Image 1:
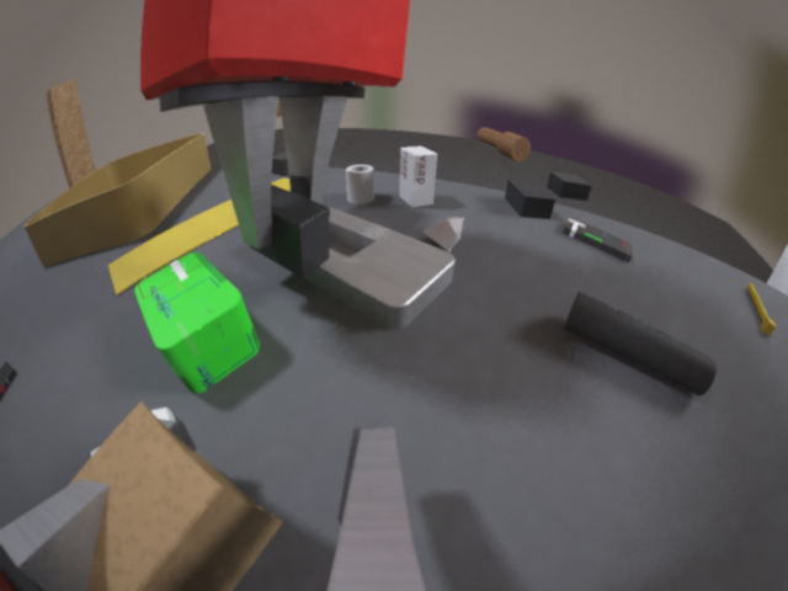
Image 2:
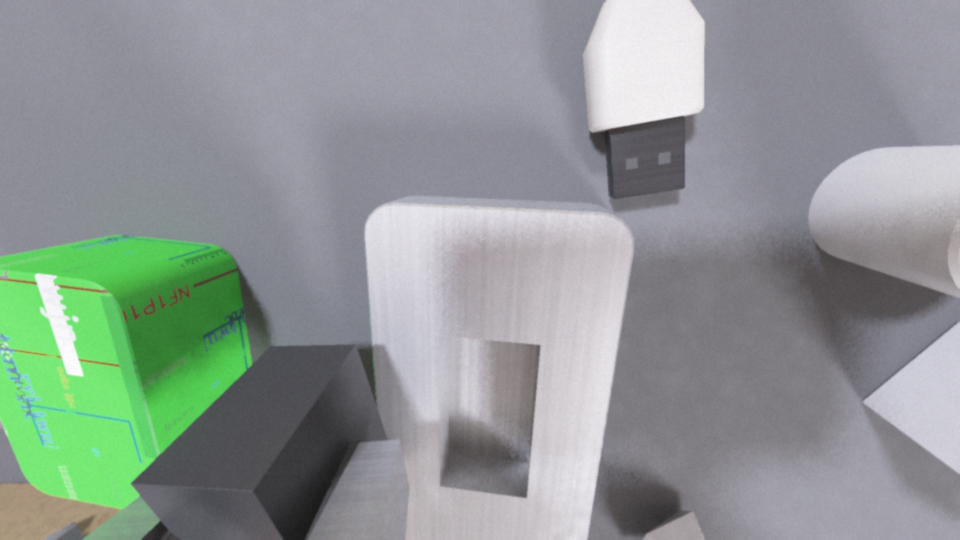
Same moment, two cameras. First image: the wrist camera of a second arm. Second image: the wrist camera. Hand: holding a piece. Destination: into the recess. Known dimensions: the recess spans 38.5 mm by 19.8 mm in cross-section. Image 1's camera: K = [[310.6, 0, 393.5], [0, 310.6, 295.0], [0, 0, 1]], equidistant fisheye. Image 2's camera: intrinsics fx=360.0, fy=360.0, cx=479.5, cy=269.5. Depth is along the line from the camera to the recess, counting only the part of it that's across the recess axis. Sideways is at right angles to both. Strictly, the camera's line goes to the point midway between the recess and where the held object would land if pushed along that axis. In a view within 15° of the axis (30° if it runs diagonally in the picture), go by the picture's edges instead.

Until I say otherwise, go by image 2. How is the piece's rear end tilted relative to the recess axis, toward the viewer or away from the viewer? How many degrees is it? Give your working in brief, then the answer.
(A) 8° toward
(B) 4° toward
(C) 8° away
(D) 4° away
Leading end at (340,415)
20 mm back along its center line: (279,518)
If it were straight, that would be at (275,504)
The difference has a component of 12.6 px away from the viewer
At about 4.38 px/mm, that's 12.6 / 4.38 = 2.9 mm
Its rear end leans asin(2.9 / 20) = 8° that way, so its leading end points toward the viewer
Answer: C
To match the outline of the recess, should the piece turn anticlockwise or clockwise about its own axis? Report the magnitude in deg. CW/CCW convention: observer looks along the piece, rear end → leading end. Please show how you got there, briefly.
Across its leading end, its midline runs from (303,414) to (380,416)
Matched to the recess, that would run from (301,410) to (381,420)
So it's rolled about 8° anticlockwise
Answer: 8° clockwise
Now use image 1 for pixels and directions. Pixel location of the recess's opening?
(336,236)
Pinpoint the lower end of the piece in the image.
(287,252)
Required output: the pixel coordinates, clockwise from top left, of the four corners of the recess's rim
(299,233), (325,220), (376,240), (349,257)
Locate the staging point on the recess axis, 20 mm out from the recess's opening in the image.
(333,201)
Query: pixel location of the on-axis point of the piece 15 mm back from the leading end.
(285,225)
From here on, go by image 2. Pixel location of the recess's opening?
(485,422)
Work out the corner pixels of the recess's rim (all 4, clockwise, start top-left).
(438,335), (540,344), (527,498), (439,486)
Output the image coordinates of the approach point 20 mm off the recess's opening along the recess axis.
(470,511)
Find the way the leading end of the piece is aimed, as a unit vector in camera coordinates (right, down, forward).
[0.13, -0.44, 0.89]
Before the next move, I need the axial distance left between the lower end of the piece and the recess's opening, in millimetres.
4.8
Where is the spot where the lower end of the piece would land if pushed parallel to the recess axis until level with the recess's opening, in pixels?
(351,400)
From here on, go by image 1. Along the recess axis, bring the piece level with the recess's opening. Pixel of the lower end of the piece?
(289,261)
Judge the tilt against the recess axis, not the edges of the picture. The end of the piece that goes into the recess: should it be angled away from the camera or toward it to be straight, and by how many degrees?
Toward the camera, 7°
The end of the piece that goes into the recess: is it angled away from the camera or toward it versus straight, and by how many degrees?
Away from the camera, 7°
